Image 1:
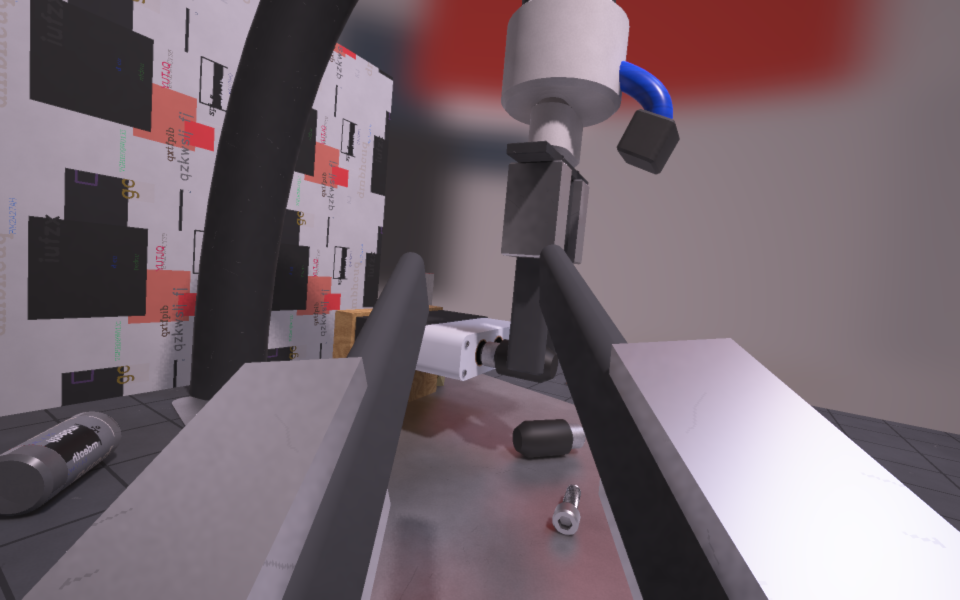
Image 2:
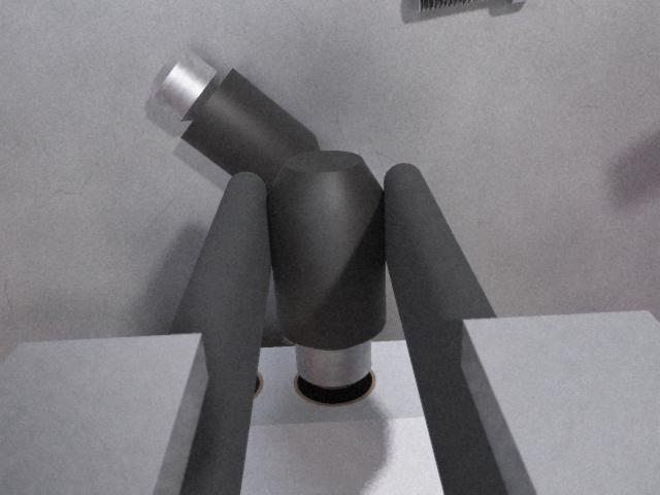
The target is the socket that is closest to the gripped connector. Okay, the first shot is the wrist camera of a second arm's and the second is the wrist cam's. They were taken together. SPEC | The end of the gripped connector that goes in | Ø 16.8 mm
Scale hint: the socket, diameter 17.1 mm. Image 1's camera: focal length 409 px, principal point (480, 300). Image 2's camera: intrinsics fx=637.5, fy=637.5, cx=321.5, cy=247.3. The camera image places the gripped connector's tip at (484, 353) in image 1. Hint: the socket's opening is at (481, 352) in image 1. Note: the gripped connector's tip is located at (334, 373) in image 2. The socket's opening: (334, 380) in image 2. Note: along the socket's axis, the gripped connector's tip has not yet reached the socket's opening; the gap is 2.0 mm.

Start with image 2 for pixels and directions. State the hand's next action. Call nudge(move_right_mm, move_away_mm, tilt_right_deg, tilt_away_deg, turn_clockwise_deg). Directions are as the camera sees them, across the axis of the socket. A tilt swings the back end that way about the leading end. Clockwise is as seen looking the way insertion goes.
nudge(0.0, 0.1, 0, 0, 0)
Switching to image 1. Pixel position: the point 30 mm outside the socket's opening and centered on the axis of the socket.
(522, 360)
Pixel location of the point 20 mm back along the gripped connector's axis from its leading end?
(511, 358)
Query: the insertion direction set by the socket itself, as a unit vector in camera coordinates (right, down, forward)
[-0.88, -0.11, 0.46]
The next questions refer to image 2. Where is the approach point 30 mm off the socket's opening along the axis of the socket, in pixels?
(328, 260)
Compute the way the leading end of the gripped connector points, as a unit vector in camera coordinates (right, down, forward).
[0.05, 0.91, 0.40]
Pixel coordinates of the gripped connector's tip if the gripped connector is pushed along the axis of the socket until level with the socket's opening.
(334, 380)
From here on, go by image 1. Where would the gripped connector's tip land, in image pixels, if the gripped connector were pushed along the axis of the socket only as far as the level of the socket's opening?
(481, 352)
